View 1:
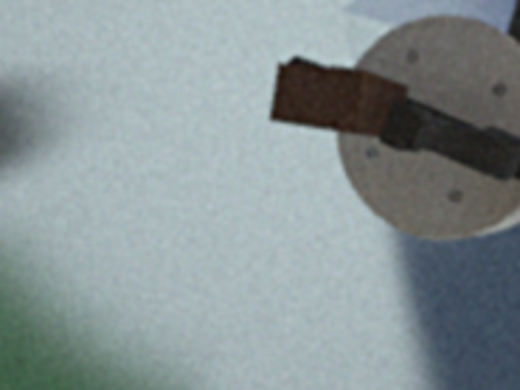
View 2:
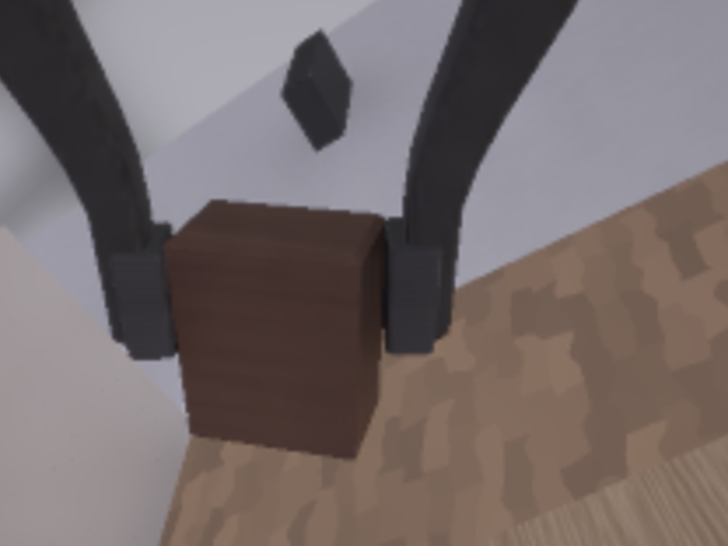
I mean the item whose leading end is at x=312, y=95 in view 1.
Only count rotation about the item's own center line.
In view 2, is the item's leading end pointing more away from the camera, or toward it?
Away
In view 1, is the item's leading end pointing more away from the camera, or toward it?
Toward
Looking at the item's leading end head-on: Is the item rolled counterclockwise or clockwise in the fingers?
Counterclockwise
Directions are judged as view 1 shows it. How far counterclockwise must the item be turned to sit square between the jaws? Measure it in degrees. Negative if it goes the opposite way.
-16
